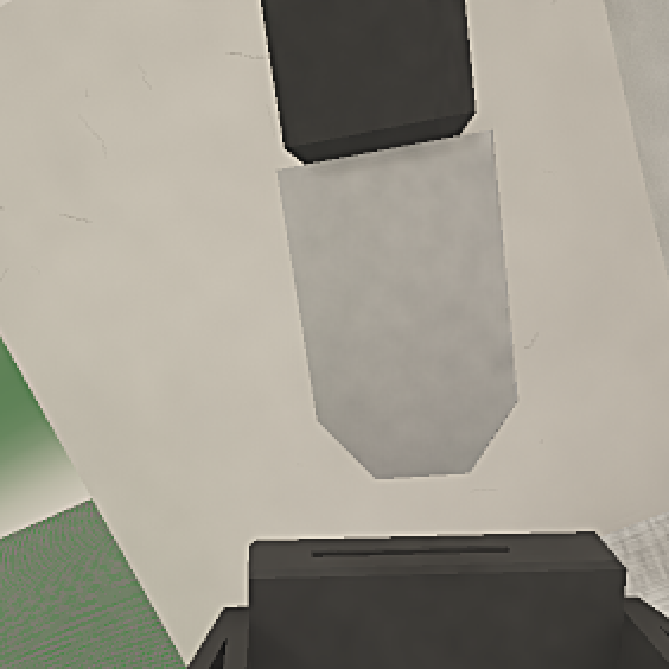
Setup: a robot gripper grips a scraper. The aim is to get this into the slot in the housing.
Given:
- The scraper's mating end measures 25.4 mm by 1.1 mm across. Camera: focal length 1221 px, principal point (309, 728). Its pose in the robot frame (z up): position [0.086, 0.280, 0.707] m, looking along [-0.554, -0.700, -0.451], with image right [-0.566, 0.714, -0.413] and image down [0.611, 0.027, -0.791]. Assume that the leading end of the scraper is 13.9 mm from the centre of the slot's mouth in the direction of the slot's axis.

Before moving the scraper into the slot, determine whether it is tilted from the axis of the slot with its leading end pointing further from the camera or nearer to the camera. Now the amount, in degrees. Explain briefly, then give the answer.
If it were straight, the scraper would be seen about 76° from end-on
It's seen about 77° from end-on
Its rear end leans 77 - 76 = 1° further from the camera, so its leading end points nearer to the camera
Answer: Nearer, 1 degree

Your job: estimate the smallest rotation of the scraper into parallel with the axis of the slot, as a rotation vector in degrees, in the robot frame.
[-7, -5, -1]

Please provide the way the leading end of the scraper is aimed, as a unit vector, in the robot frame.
[0.23, -0.14, -0.96]

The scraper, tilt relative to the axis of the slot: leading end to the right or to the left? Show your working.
Leading end at (422, 476)
50 mm back along its center line: (363, 18)
If it were straight, that would be at (432, 10)
The difference has a component of 68.7 px to the left
At about 9.38 px/mm, that's 68.7 / 9.38 = 7.3 mm
Its rear end leans asin(7.3 / 50) = 8° that way, so its leading end points to the right
Answer: Right

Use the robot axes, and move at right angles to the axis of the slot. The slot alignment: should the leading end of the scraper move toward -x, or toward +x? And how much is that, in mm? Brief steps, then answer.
Move to the right ≈ -1.5 mm, along [-0.51, 0.77, -0.39]
Move further from the camera ≈ 13.9 mm, along [-0.81, -0.58, -0.10]
x: -1.5 × -0.51 + 13.9 × -0.81 = -10.5 mm
Answer: -x, 10.5 mm

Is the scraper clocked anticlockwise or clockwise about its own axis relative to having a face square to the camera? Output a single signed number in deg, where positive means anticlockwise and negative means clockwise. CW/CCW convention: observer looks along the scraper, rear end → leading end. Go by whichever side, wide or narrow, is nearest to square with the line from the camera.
-20

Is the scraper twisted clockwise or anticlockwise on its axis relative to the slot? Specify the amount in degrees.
Clockwise, 24 degrees

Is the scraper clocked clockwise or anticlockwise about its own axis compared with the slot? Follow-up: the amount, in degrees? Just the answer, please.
Clockwise, 24 degrees

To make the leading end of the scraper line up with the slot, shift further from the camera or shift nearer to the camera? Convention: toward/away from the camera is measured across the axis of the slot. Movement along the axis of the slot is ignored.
Further

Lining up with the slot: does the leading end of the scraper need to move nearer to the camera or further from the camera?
Further
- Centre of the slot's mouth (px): (410, 551)
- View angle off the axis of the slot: 73 degrees
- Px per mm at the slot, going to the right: 7.2
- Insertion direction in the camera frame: [0.02, 0.90, 0.43]
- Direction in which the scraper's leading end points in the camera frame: [0.16, 0.90, 0.41]
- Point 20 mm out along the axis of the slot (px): (412, 404)
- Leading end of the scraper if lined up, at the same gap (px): (411, 451)
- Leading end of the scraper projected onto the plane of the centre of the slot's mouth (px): (420, 582)
